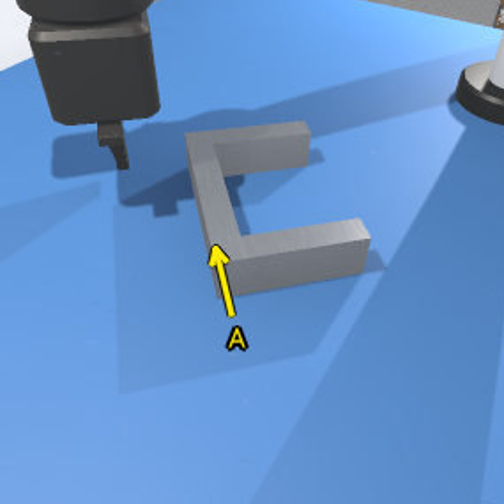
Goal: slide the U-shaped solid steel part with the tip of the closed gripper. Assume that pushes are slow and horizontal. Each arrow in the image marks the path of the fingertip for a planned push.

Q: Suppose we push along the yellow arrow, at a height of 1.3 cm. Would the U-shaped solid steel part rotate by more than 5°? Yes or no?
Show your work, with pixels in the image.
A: The push goes from [231, 314] to [215, 248].
In the image, it goes mostly up.
The center of mass is at [248, 200].
The push's line passes left of the center of mass.
Pushing up, left of the center of mass, turns it clockwise.
Answer: Yes
